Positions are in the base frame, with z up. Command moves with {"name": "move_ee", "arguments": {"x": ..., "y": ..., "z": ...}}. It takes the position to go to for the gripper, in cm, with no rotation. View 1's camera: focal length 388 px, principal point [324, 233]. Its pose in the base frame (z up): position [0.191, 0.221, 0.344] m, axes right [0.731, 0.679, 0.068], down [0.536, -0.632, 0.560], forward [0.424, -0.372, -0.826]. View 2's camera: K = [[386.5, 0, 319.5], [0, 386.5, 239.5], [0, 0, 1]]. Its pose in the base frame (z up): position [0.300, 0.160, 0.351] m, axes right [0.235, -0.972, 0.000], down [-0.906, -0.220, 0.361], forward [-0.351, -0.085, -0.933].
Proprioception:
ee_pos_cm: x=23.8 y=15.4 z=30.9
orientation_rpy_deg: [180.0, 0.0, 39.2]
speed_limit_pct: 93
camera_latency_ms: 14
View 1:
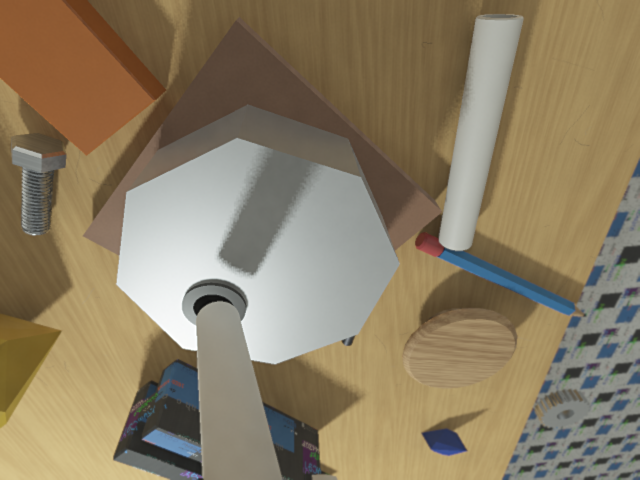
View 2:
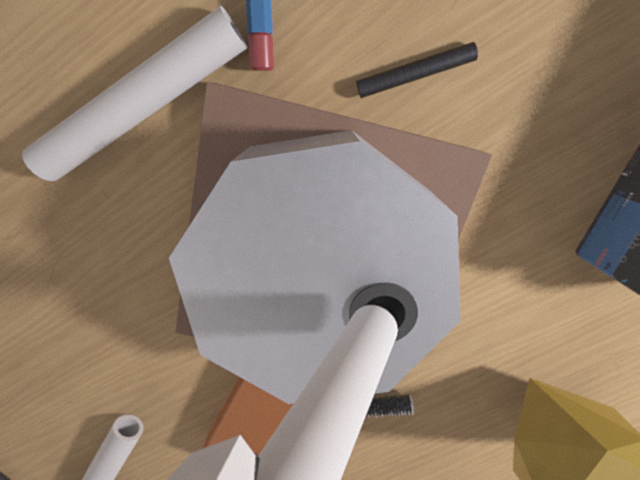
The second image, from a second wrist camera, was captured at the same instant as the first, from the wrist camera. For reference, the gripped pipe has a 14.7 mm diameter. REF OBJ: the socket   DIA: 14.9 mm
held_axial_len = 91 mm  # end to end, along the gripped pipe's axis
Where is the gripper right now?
x=23.8 y=15.4 z=30.9

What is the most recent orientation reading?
[180.0, 0.0, 39.2]

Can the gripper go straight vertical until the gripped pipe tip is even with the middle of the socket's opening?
{"name": "move_ee", "arguments": {"x": 23.8, "y": 15.4, "z": 30.0}}
